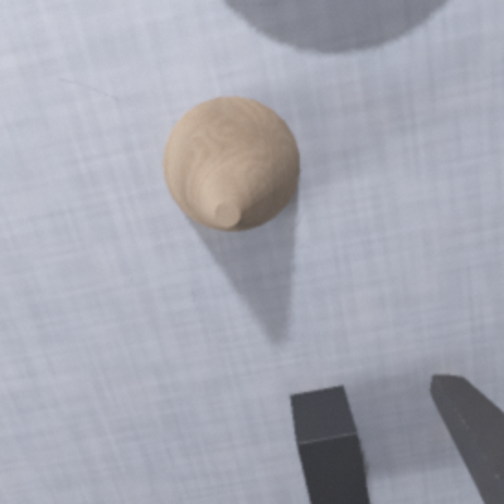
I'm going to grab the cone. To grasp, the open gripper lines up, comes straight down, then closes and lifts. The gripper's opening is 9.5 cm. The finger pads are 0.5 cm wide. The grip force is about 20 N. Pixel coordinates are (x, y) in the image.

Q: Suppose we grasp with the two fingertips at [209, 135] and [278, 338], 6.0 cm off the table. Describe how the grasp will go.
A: It's held firmly, and lifts cleanly.
